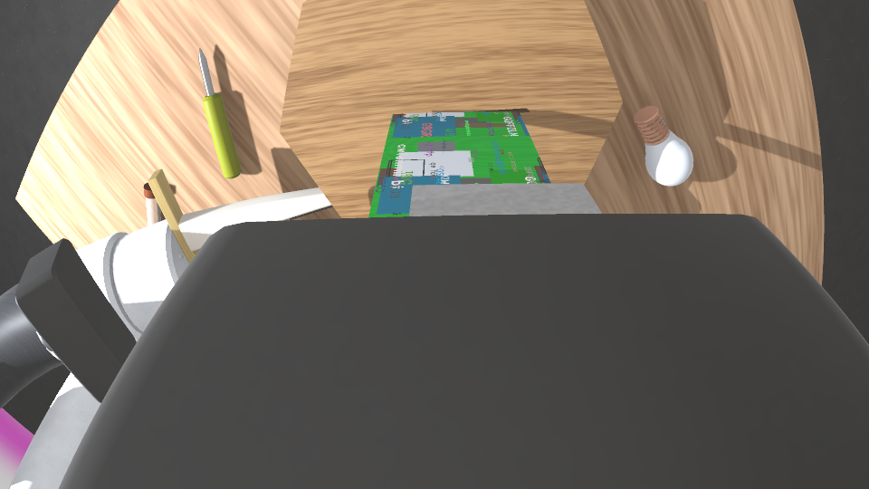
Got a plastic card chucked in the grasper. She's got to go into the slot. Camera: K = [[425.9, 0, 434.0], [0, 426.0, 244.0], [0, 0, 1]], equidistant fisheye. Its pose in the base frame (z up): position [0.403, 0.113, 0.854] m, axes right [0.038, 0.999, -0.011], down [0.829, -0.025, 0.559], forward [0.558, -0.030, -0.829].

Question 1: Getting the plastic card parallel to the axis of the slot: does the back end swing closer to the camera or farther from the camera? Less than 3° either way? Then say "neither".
Closer

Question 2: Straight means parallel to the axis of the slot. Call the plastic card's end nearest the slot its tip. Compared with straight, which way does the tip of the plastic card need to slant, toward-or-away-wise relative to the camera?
Away from the camera

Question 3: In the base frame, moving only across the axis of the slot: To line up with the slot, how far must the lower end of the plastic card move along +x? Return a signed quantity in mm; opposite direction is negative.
+3.2

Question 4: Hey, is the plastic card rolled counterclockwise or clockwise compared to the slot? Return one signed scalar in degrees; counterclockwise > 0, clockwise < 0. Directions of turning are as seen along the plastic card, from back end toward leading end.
-4

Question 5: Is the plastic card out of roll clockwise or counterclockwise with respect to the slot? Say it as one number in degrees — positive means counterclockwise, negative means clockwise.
-4

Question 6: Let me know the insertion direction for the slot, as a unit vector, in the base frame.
[0.00, 0.00, -1.00]

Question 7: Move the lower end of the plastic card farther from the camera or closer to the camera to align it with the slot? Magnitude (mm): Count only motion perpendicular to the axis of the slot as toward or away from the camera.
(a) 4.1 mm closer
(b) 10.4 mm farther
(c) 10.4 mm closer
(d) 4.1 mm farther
d

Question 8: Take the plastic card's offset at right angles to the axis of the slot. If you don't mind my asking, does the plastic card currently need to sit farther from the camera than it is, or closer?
farther

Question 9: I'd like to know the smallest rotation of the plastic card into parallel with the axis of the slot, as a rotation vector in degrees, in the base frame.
[0, -5, 0]

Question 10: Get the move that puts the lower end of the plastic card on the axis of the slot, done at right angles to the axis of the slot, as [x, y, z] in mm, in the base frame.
[3.2, 6.0, 0.0]

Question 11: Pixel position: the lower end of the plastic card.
(456, 113)

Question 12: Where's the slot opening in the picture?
(468, 114)

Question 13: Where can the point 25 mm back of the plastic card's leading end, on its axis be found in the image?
(458, 137)

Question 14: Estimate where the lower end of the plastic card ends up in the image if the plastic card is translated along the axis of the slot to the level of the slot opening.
(455, 107)

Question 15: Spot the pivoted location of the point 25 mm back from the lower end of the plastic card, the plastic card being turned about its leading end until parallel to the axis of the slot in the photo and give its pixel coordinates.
(458, 131)

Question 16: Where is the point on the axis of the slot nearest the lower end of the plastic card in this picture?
(470, 119)
